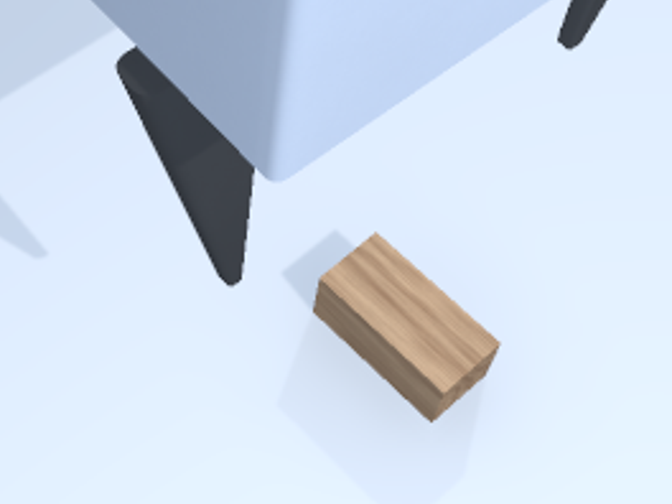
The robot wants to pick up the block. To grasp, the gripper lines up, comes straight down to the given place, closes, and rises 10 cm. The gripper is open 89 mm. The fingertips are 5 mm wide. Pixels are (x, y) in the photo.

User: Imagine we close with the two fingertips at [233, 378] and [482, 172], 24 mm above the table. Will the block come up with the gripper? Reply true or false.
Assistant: false
